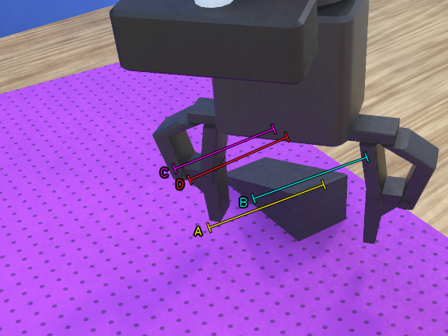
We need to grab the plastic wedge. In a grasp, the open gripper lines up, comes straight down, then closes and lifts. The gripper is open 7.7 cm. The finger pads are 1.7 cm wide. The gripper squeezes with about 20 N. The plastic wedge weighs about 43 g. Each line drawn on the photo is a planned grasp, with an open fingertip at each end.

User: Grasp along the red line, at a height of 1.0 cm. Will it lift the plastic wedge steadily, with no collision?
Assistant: No.
